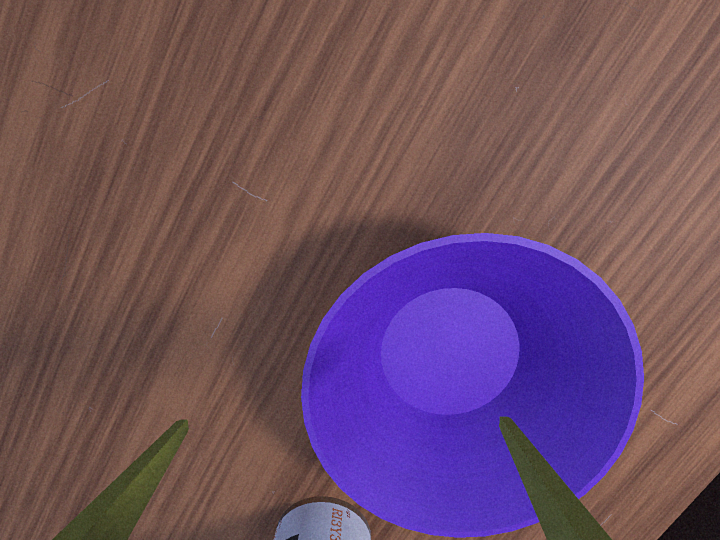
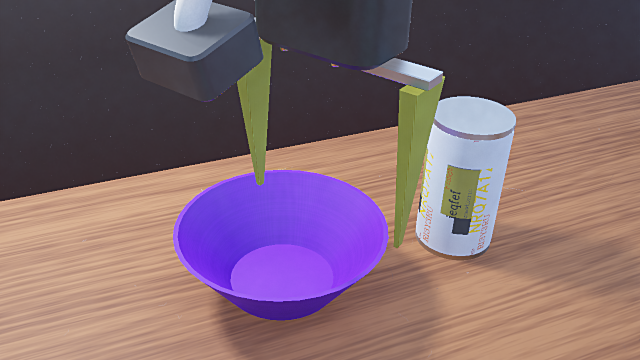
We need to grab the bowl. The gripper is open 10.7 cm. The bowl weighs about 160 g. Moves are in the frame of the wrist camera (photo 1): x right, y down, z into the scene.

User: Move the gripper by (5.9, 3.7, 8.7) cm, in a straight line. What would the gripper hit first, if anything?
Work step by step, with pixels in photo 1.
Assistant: Path of the gripper's tip: (342, 423) to (454, 430)
Height above the table: 10.8 cm to 3.1 cm
After 8.2 cm, a finger hits the bowl at (322, 433).
Answer: The bowl

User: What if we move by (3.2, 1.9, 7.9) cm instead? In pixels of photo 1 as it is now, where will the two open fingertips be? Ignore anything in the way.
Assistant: (309, 405) and (509, 403)

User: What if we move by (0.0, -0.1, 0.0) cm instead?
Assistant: (188, 422) and (499, 419)

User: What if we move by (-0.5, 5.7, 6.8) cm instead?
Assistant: (234, 485) and (444, 483)

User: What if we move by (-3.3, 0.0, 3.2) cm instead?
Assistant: (141, 395) and (393, 393)

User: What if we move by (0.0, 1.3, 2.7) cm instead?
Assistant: (215, 431) and (477, 428)

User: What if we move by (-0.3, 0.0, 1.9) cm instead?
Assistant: (200, 406) and (475, 403)

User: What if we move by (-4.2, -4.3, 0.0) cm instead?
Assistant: (66, 301) and (375, 296)
